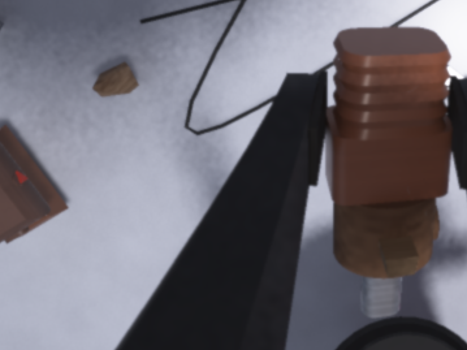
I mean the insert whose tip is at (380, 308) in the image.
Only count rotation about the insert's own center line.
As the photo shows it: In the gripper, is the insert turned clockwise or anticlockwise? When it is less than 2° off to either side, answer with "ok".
anticlockwise

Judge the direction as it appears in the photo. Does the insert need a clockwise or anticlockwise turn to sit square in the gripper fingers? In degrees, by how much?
clockwise, 11°
